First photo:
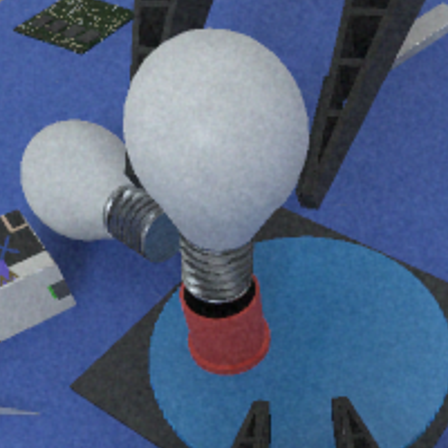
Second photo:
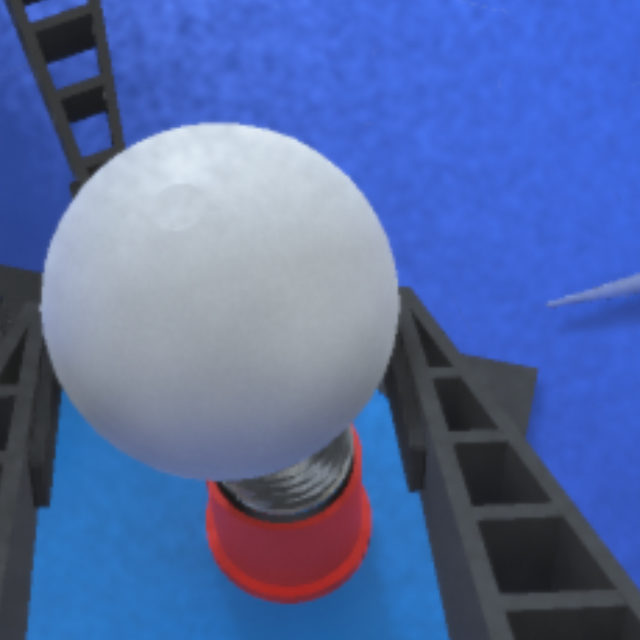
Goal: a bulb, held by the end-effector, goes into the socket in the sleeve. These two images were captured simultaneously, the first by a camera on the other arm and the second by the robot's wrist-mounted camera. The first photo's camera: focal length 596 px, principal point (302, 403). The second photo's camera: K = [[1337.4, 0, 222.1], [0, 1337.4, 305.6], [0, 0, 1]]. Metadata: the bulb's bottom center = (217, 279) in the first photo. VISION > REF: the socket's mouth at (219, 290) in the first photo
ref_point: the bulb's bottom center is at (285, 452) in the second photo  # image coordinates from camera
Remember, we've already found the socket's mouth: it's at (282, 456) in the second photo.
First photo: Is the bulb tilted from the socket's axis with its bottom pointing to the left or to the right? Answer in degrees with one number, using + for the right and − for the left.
-8
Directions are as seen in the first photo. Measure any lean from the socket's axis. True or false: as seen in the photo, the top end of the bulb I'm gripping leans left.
False
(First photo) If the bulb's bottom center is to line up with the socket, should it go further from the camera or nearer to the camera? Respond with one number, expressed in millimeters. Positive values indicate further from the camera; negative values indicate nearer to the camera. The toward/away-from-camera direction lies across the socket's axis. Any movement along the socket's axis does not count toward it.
-1.6
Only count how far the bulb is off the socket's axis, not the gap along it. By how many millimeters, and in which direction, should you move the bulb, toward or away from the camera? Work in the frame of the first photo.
1.6 mm toward the camera
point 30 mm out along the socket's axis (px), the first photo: (206, 228)
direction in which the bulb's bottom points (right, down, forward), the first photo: [-0.12, 0.55, 0.83]
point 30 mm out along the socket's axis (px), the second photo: (274, 375)
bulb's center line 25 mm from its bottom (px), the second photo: (260, 395)
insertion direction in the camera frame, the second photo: [0.08, 0.55, 0.83]
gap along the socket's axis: 4.5 mm
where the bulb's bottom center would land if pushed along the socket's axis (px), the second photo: (286, 463)
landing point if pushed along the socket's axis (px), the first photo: (219, 287)
